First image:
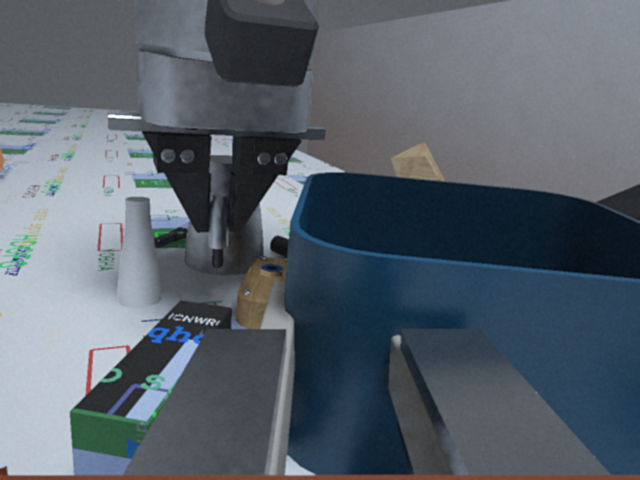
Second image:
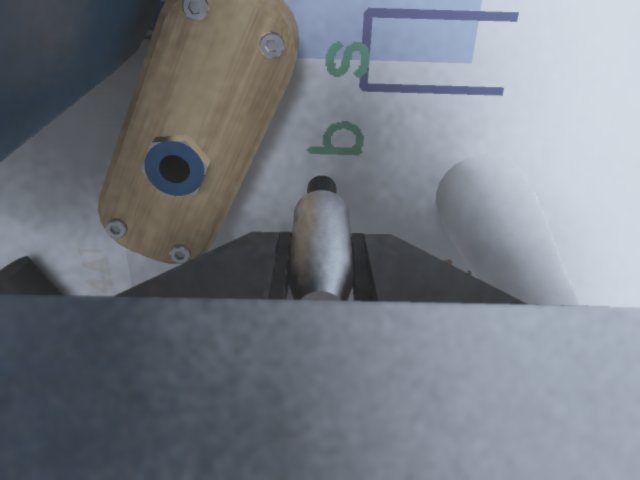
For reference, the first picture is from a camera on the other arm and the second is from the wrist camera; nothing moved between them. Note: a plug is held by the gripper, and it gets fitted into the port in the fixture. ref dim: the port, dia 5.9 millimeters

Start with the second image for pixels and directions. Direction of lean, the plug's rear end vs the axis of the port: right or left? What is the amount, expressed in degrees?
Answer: 0°
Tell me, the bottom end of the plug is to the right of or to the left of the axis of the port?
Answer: right
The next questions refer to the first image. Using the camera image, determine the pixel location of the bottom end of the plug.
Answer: (217, 266)
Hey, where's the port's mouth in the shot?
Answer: (272, 267)
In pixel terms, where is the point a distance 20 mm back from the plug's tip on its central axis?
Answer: (218, 228)
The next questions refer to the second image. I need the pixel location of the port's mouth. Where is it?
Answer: (174, 169)
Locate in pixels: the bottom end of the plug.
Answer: (321, 186)
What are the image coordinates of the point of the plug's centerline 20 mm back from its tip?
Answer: (321, 242)
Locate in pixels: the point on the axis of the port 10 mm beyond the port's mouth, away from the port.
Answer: (161, 192)
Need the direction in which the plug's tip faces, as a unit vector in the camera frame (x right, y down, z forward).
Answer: [0.01, -0.51, 0.86]
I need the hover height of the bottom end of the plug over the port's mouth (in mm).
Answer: 2
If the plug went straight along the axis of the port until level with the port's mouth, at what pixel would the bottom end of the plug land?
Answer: (321, 182)
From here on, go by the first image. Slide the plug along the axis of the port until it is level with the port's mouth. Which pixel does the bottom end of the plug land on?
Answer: (217, 269)
